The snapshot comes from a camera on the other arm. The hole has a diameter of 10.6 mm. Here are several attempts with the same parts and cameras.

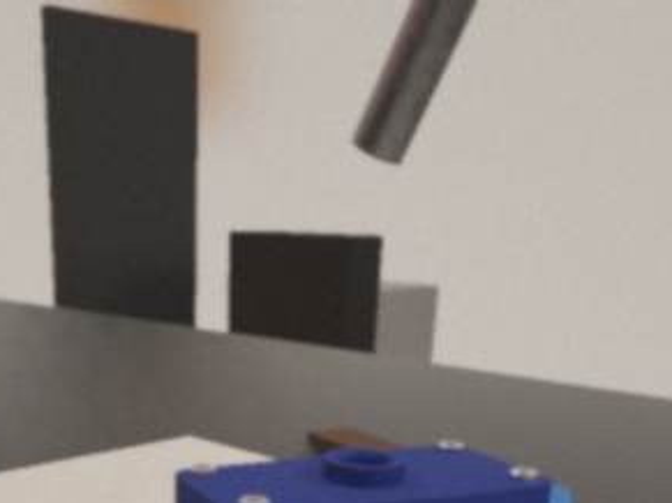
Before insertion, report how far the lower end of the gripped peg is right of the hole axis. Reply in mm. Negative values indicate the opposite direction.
-2
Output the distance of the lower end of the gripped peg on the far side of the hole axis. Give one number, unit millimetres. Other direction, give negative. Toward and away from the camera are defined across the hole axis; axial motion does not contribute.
-3

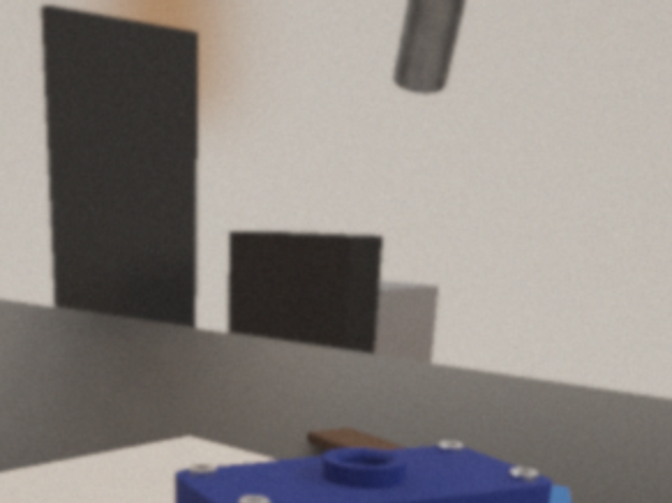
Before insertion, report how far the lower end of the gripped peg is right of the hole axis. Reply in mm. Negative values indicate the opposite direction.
5
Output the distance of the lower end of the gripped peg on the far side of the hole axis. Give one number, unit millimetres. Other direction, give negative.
7

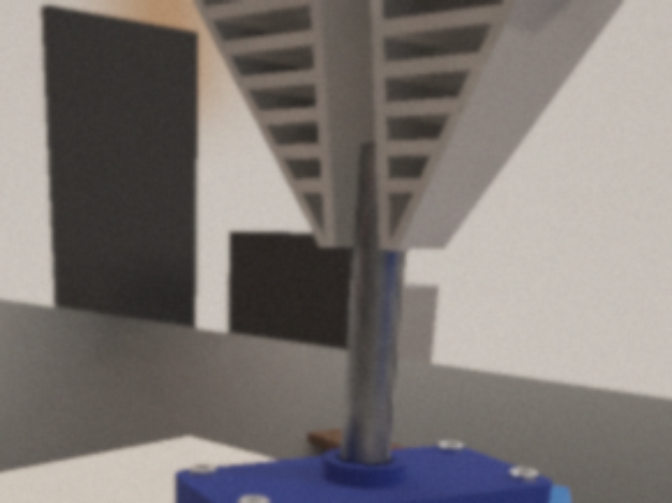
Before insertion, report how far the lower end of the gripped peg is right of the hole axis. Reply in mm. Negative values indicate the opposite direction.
0
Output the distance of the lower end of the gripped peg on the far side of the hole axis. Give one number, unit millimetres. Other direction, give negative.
0

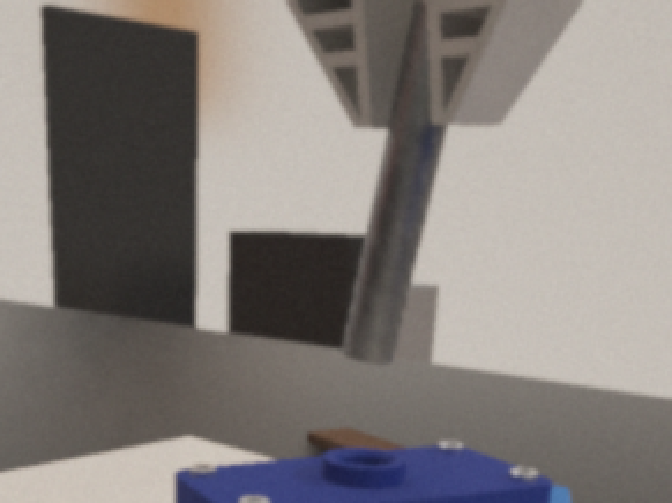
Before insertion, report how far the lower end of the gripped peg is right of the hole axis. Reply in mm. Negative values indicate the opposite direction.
-1
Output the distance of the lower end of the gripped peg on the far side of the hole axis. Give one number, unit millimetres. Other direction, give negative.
-4

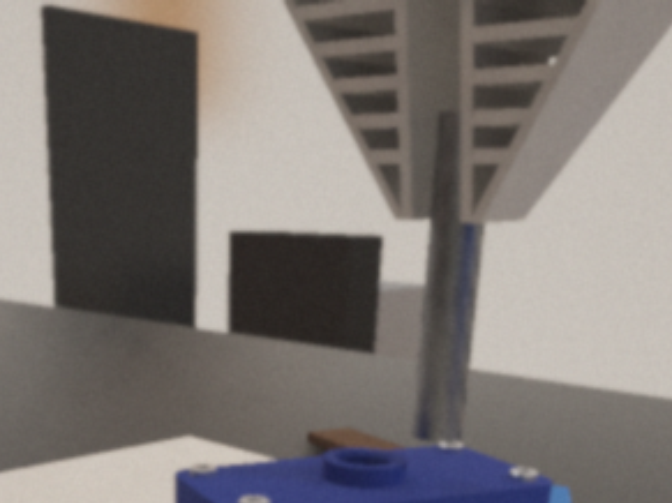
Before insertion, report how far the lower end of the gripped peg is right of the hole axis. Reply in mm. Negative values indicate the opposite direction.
14

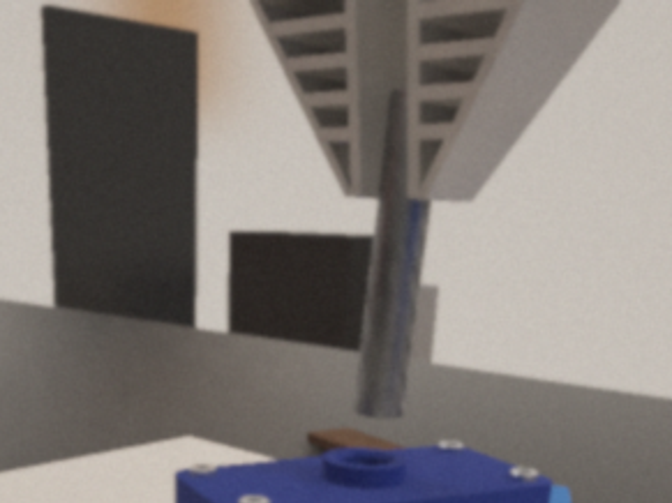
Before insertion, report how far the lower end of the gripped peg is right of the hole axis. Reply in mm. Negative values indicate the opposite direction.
2
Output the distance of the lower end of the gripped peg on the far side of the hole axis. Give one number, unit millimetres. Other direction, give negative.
3

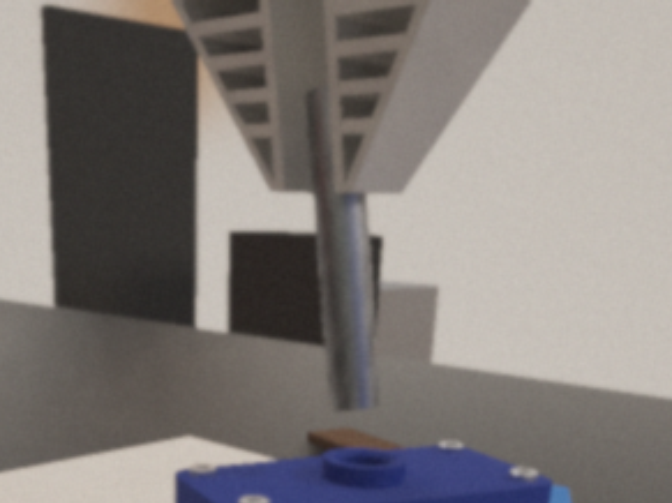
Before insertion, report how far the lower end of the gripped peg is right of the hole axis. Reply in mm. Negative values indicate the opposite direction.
-3
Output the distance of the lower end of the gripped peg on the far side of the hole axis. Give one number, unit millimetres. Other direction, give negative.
-1

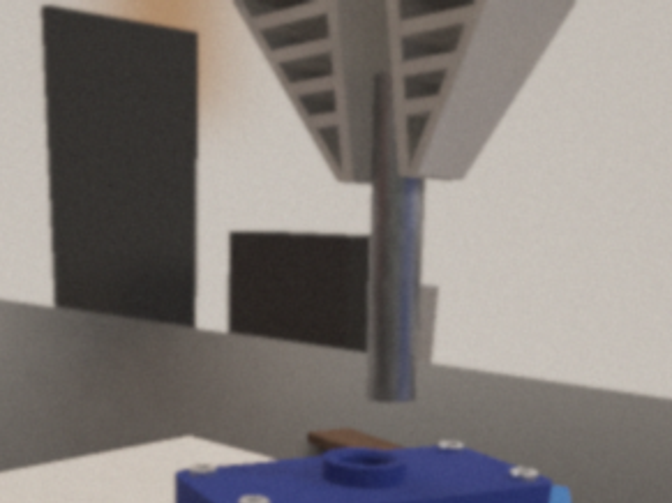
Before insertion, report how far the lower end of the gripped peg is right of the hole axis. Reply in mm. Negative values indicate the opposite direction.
4
